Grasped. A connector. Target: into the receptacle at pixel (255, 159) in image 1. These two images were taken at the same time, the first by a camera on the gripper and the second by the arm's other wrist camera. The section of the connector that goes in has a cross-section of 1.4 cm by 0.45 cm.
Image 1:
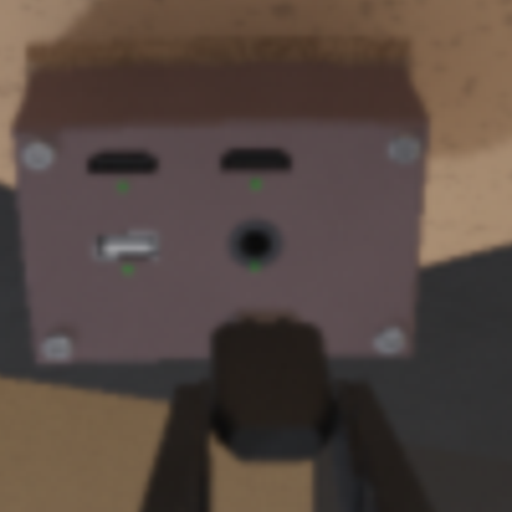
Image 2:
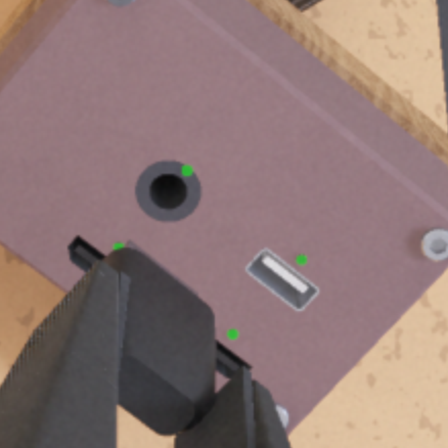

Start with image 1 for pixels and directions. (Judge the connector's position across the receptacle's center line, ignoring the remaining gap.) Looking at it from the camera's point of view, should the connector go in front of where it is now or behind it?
front

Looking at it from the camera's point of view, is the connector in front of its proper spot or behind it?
behind
